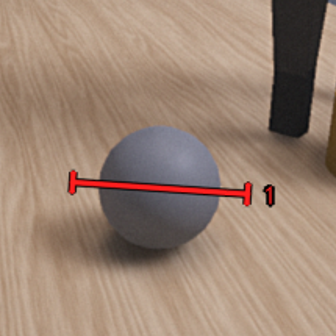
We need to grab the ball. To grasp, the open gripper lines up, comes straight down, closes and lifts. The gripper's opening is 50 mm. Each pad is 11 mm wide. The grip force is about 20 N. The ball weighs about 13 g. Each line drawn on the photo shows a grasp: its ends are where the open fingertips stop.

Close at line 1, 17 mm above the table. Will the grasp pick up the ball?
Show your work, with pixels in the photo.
Open fingertips: [72, 182] and [247, 194]
Way in: clear.
The fingers overlap it by 17 mm from their tips.
Width at the pads: 34 mm
Once gripped, the pads press on it head-on.
Weight: about 13 g
Center of mass: [159, 188], 0 mm horizontally from the middle of where it's gripped
The pads can hold that.
Answer: Yes
